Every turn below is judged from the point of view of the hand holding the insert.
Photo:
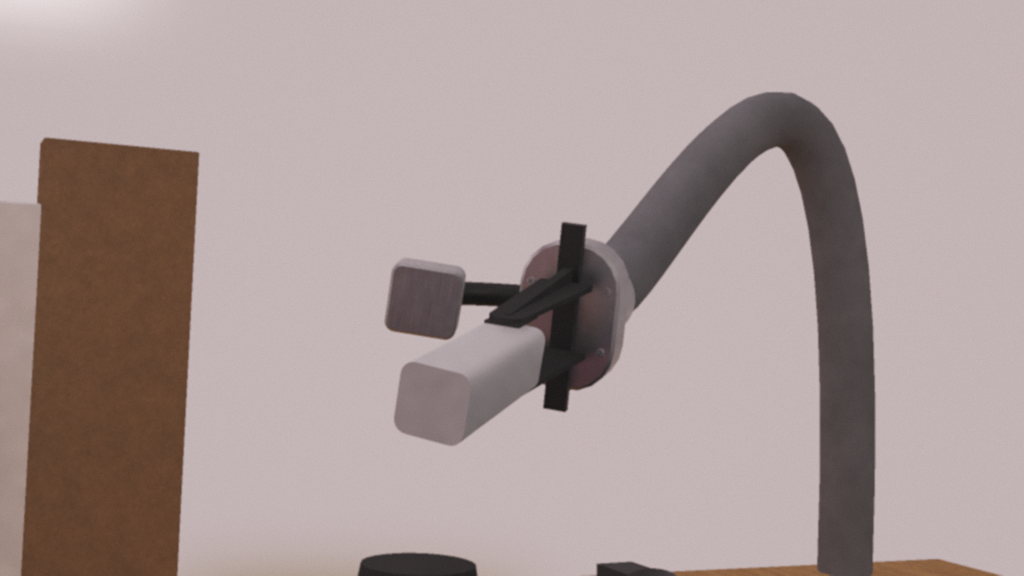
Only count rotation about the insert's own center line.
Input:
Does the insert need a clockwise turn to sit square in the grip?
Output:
Yes

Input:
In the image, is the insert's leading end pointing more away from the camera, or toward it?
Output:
Toward
